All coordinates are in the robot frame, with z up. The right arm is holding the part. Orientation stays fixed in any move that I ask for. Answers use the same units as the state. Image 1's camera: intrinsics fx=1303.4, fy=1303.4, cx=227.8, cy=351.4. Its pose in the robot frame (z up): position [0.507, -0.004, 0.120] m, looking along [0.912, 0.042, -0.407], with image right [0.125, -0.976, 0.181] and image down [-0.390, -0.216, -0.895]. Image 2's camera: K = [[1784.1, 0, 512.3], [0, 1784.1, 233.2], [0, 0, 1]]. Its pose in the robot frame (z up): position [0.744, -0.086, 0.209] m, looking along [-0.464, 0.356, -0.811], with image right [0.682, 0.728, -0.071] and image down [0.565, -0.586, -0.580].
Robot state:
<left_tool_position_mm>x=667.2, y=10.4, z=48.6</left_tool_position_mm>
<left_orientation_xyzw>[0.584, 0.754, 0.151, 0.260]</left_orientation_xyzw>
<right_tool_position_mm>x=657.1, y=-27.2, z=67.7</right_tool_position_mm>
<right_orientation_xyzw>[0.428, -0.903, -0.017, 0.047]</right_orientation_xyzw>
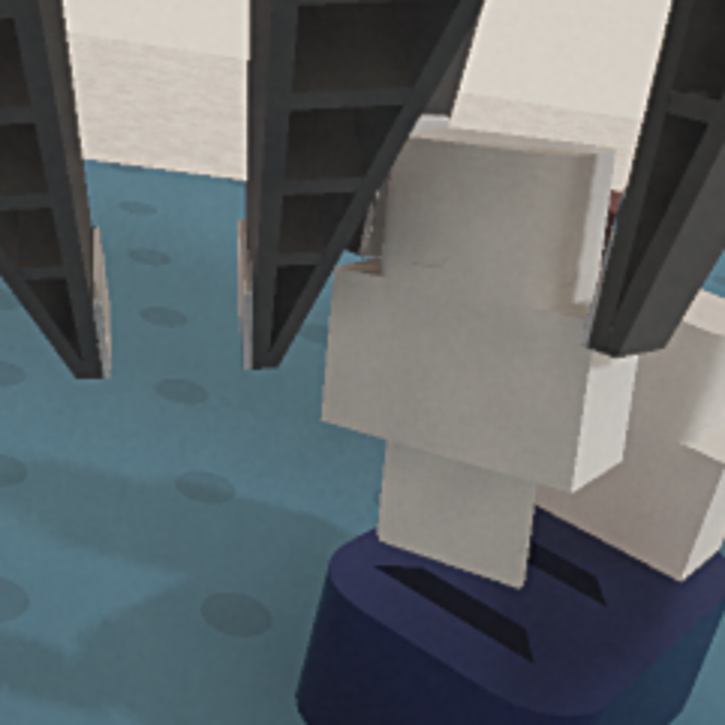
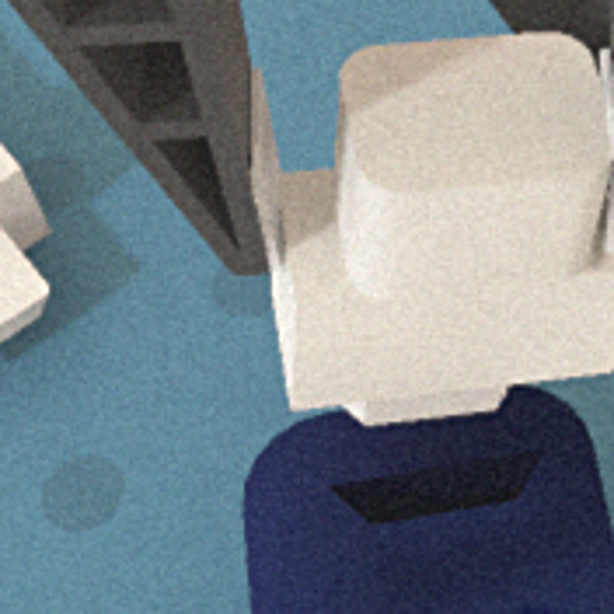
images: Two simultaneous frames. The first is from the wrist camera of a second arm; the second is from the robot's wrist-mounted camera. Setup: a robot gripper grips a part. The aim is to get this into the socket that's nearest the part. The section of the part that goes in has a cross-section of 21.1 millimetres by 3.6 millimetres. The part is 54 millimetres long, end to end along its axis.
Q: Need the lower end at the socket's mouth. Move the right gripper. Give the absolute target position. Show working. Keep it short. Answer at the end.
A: Now at x=657.1, y=-27.2, z=67.7
Move by x=4.8, y=-3.6, z=-9.5
x: 657.1 + 4.8 = 661.9
y: -27.2 - 3.6 = -30.8
z: 67.7 - 9.5 = 58.2
Final answer: x=661.9, y=-30.8, z=58.2
